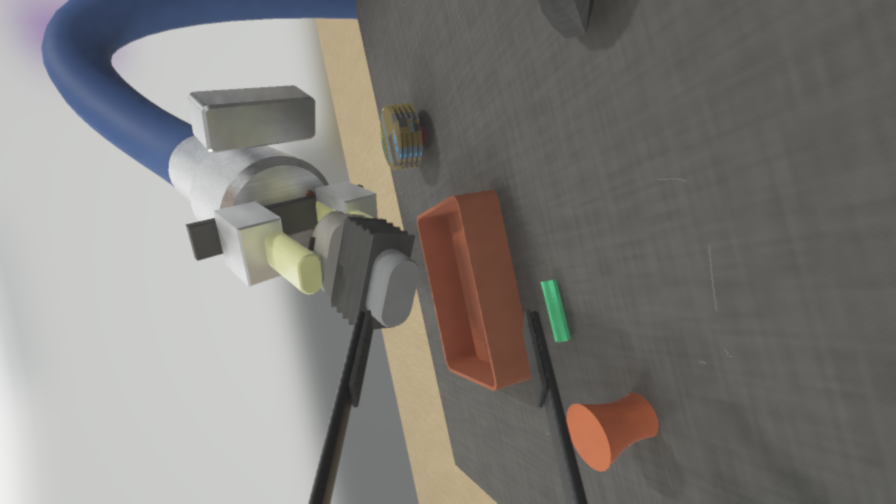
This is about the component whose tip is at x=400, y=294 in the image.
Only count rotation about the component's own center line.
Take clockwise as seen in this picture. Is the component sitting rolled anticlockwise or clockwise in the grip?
clockwise

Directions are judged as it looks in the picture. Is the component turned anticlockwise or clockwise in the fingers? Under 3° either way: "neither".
clockwise

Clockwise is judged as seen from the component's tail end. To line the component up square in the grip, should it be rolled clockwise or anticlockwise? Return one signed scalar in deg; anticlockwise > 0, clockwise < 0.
-17

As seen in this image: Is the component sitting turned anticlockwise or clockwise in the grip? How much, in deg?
clockwise, 17°
